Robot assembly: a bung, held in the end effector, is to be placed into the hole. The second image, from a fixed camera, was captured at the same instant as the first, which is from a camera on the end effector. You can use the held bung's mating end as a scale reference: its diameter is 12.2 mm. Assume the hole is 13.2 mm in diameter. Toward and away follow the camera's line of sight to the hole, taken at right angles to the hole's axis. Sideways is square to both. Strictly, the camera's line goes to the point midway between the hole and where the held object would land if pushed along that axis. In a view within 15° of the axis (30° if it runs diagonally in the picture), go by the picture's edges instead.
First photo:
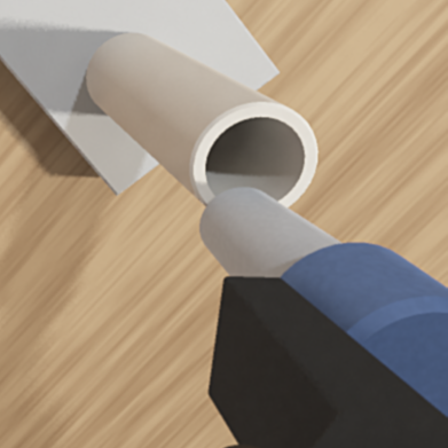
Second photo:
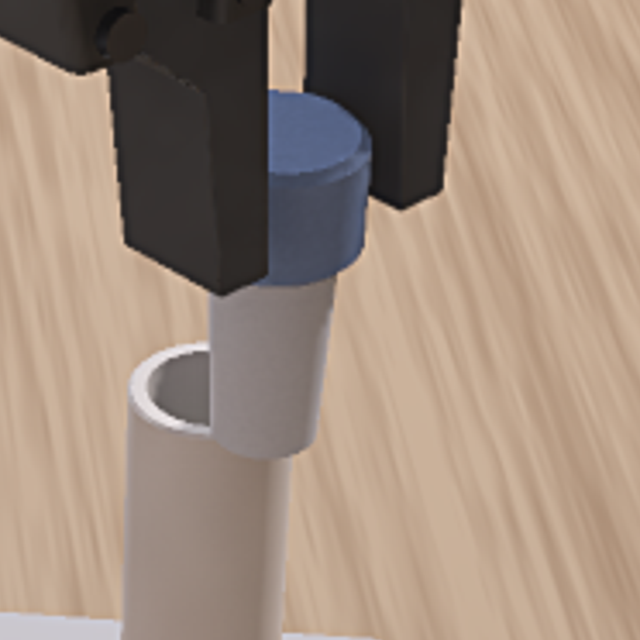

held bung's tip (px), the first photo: (238, 223)
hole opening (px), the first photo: (254, 164)
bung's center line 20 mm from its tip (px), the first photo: (328, 303)
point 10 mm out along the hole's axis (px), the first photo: (297, 194)
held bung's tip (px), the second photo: (263, 427)
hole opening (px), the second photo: (211, 387)
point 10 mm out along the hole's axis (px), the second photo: (215, 304)
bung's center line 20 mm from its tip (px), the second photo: (273, 256)
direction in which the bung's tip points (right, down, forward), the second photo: [-0.04, 0.83, 0.56]
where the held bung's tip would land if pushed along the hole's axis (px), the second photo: (263, 429)
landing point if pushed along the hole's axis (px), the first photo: (238, 222)
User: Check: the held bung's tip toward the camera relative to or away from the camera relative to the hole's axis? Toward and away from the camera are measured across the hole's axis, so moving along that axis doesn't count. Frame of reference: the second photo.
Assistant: toward
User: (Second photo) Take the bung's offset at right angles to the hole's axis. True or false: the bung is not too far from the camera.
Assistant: True
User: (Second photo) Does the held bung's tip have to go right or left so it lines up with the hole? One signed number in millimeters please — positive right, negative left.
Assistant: -5
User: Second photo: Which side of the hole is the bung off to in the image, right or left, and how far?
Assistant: Right, 5 mm
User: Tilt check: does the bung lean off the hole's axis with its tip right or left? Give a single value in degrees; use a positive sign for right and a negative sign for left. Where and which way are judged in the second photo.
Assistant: -0.2
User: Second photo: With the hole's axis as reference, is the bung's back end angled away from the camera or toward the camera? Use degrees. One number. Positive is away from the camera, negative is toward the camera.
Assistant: +0.2
